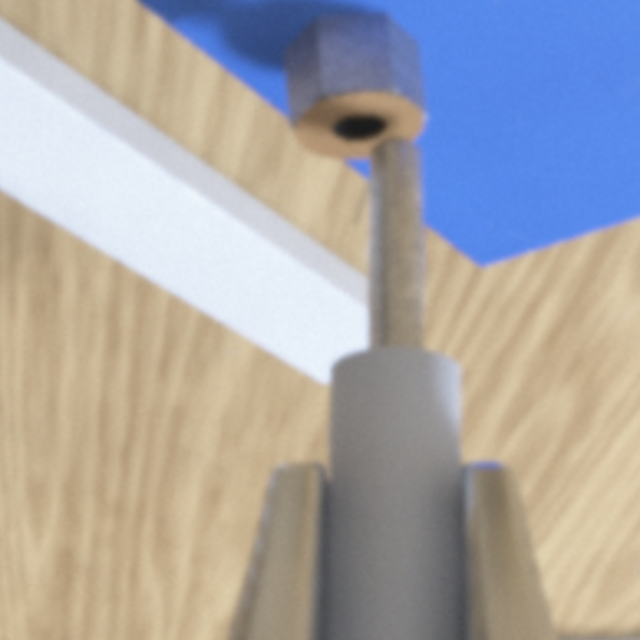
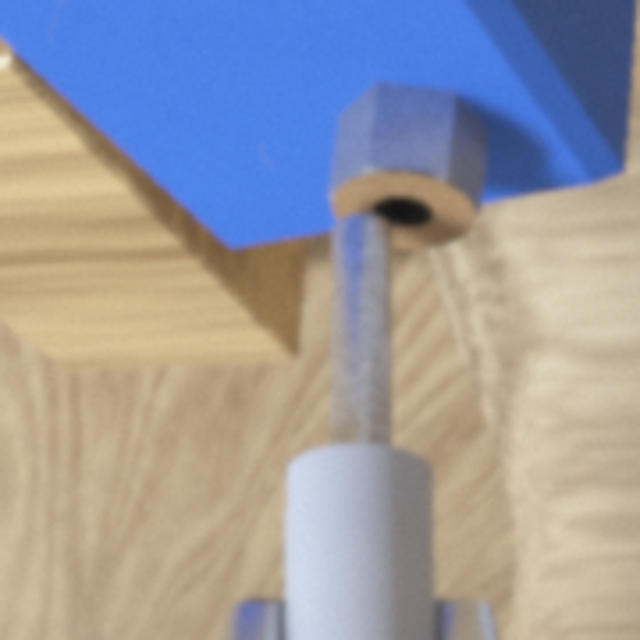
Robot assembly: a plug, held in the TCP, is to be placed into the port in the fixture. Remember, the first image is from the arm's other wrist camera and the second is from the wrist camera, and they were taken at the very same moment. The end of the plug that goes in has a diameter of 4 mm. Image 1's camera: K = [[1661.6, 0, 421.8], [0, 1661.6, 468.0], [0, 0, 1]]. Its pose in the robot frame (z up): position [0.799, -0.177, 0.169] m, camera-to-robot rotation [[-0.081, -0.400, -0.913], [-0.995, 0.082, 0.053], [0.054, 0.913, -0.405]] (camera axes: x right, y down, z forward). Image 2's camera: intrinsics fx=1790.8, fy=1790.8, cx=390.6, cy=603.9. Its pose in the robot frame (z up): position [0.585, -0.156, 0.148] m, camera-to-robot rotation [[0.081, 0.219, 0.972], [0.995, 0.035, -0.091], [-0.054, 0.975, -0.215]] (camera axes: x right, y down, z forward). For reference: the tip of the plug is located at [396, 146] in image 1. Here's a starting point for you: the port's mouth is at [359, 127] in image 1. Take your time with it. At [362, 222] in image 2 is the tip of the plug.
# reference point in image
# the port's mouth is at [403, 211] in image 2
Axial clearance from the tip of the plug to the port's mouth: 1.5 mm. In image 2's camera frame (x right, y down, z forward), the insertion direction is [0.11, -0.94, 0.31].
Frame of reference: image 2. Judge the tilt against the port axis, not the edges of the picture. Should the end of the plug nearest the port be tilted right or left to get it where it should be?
right

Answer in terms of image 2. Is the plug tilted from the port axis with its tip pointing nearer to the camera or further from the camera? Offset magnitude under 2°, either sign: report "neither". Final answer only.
neither

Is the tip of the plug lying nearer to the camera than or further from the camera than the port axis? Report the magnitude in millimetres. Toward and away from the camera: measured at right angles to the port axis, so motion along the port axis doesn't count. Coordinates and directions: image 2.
0.5 mm nearer

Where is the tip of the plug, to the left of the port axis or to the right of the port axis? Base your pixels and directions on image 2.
left

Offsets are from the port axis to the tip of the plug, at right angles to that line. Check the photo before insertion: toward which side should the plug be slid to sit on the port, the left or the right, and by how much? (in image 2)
The right, 2.6 mm
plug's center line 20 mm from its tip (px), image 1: [395, 397]
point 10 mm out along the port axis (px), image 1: [372, 248]
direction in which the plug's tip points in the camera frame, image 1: [0.00, -0.95, 0.31]
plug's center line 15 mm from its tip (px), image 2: [361, 429]
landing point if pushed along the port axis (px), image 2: [365, 202]
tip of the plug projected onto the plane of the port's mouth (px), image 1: [394, 128]
